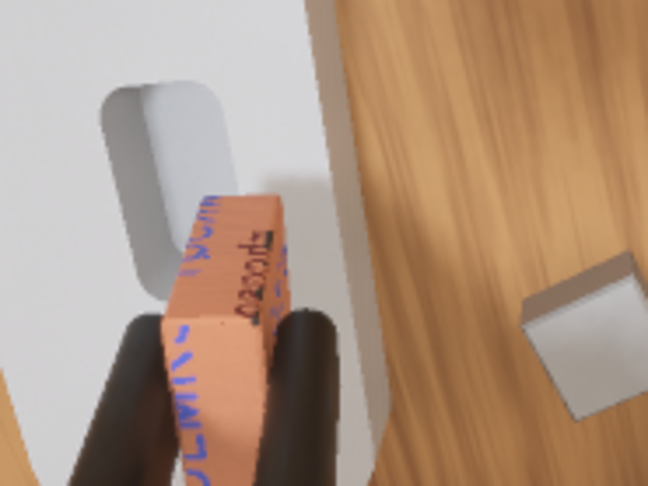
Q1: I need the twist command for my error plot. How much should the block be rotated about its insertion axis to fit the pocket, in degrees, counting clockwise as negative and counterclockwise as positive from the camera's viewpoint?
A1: 6°

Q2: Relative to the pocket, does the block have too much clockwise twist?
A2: Yes.

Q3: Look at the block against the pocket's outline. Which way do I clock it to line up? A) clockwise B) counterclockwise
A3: B

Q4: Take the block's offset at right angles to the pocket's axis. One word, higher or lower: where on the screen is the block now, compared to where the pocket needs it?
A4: lower

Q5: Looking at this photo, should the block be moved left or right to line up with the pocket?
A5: It should be moved left.

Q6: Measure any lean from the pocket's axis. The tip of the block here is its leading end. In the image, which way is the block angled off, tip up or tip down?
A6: Tip up

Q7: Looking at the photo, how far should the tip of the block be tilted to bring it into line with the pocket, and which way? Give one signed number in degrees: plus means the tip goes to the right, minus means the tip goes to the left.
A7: 8°

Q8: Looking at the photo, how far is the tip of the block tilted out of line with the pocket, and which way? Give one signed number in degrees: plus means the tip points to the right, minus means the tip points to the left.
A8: -8°

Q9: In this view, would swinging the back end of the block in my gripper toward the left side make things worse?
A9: No
